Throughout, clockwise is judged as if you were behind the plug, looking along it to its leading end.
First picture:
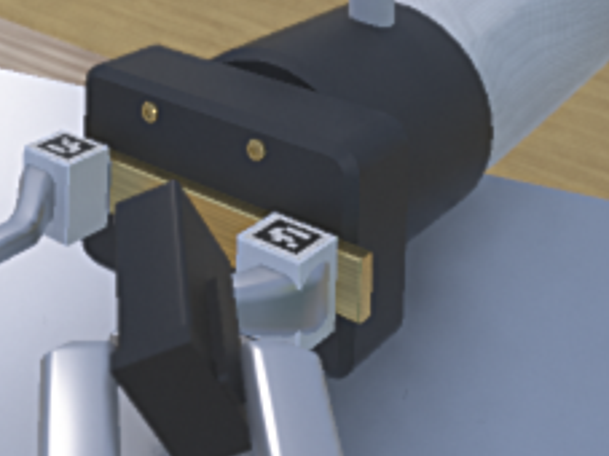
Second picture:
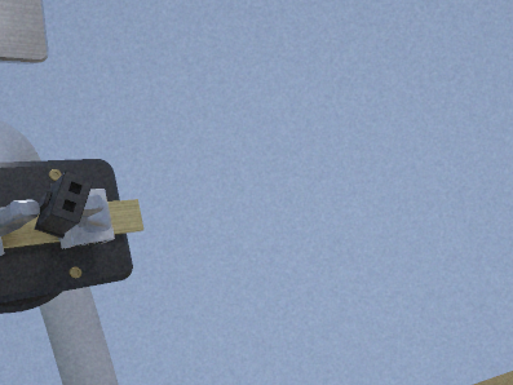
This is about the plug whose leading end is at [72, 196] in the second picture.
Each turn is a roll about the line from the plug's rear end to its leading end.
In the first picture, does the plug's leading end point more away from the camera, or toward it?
Away
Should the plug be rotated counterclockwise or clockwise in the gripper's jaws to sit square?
Clockwise
